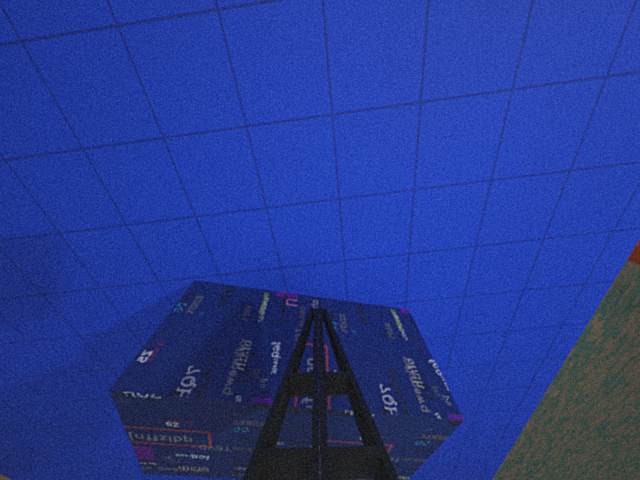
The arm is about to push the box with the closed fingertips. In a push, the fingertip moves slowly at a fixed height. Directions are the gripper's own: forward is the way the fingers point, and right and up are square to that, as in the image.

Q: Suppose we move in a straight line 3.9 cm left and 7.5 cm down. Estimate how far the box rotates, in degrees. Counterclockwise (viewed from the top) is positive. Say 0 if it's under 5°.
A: 32

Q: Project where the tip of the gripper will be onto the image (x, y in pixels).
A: [249, 413]
